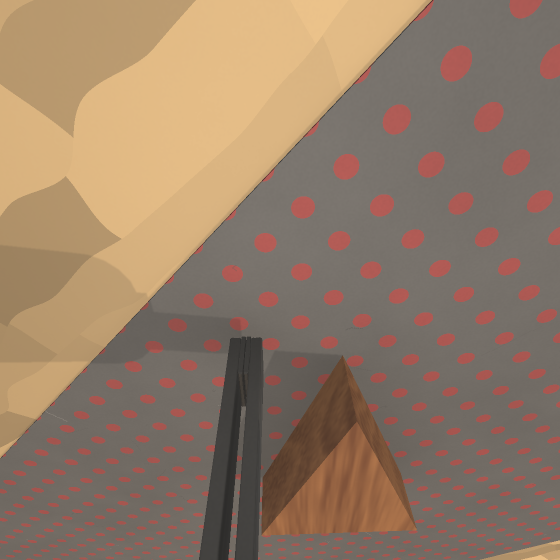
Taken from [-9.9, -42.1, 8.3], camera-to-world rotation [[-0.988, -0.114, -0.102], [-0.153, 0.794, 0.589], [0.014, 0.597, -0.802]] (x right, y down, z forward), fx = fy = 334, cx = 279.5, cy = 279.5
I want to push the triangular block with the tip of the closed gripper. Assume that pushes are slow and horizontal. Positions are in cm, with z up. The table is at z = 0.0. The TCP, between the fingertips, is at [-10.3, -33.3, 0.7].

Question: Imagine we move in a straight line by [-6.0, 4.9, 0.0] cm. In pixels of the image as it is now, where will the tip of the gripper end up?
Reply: [371, 439]

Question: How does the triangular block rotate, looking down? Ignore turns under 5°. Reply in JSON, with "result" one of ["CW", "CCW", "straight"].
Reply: {"result": "CW"}

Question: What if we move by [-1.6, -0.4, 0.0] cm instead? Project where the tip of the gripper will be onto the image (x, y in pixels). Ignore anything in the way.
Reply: [296, 350]

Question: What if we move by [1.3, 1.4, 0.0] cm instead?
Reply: [209, 376]
